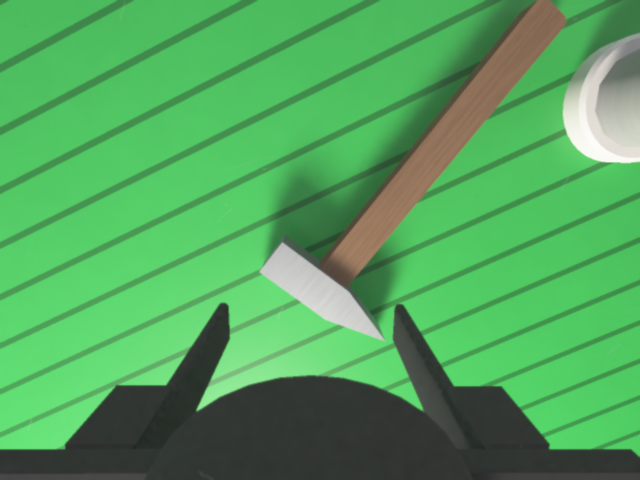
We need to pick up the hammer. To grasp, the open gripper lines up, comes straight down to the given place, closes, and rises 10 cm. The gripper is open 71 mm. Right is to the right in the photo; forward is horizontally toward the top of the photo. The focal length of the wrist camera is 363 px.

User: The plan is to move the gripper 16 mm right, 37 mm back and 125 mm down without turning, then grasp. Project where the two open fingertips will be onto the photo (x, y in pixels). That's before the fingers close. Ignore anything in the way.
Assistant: (288, 296) and (377, 296)

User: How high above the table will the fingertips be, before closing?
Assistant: 22 mm

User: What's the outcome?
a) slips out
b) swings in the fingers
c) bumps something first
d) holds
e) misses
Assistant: c

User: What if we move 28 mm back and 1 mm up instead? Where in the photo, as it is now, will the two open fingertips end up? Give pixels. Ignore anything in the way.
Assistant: (232, 380) and (390, 381)

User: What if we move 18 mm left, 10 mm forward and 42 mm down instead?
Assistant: (213, 270) and (344, 271)
